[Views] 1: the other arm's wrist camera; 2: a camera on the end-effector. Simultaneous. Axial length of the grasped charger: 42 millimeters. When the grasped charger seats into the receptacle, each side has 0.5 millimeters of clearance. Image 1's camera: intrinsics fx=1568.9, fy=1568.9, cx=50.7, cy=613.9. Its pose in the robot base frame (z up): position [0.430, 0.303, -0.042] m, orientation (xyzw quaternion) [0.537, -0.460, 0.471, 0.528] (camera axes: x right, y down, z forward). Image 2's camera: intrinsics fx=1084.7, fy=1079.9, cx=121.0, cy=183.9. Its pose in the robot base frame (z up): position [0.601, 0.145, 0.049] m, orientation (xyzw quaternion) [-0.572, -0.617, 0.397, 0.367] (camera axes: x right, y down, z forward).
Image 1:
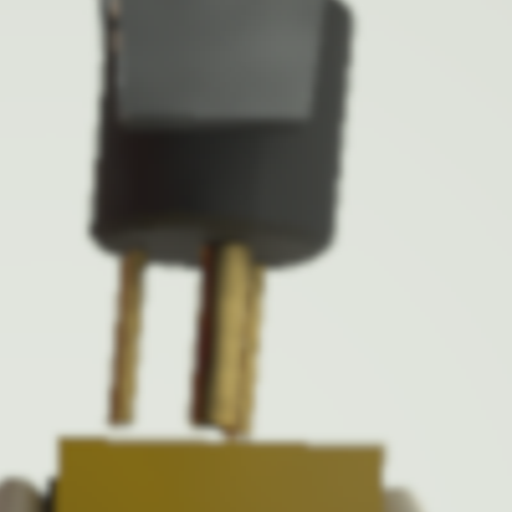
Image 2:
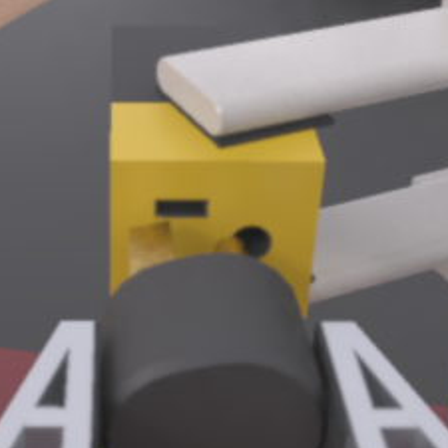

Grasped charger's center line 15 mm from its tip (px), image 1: (205, 282)

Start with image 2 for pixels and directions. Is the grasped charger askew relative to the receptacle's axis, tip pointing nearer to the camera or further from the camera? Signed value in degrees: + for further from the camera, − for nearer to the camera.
3
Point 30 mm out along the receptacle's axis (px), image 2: (230, 370)

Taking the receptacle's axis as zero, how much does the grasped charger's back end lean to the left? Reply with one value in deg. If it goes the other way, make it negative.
-1

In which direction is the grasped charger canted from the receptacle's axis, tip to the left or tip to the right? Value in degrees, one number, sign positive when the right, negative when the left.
-1
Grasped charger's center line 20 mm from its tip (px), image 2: (201, 331)
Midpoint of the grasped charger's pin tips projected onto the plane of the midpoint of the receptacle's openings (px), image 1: (192, 448)
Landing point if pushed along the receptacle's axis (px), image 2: (190, 249)
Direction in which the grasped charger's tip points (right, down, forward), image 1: [-0.08, 0.99, 0.07]
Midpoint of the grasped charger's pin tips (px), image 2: (191, 255)
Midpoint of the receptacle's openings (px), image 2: (212, 243)
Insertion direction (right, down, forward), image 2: [-0.01, -0.51, 0.86]
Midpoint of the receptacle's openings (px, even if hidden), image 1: (206, 447)
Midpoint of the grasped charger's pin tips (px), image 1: (192, 431)

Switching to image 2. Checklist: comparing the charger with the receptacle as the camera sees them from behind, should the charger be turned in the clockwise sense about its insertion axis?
Yes

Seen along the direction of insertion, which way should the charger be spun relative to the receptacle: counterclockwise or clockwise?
It should be spun clockwise.
